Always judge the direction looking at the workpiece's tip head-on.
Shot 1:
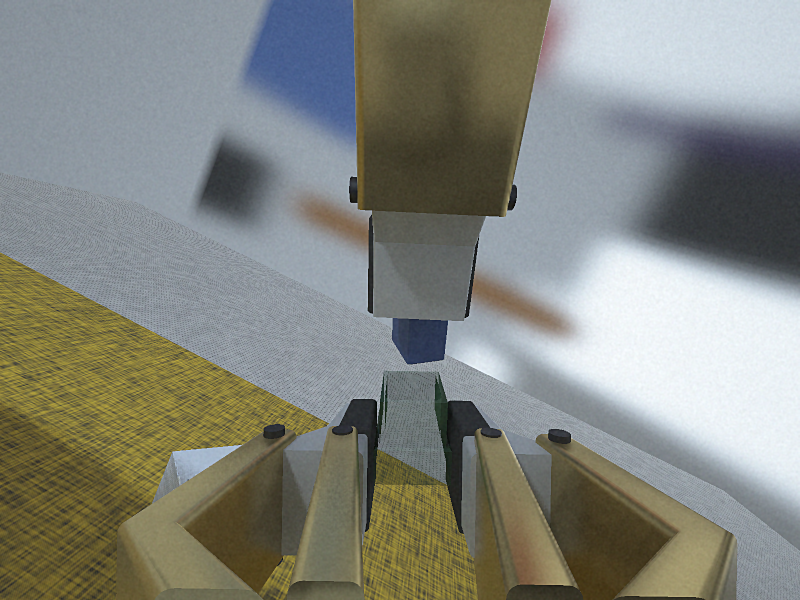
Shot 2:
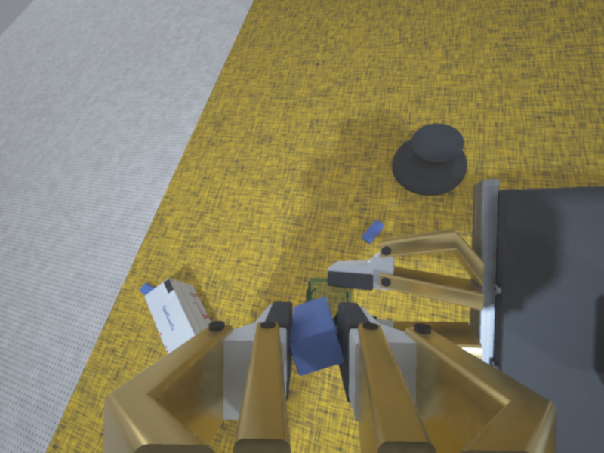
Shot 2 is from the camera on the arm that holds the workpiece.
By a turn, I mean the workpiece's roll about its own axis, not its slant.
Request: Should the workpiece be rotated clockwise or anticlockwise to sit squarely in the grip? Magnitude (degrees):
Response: 18 degrees anticlockwise
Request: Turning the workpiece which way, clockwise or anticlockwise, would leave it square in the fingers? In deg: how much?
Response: 18 degrees anticlockwise
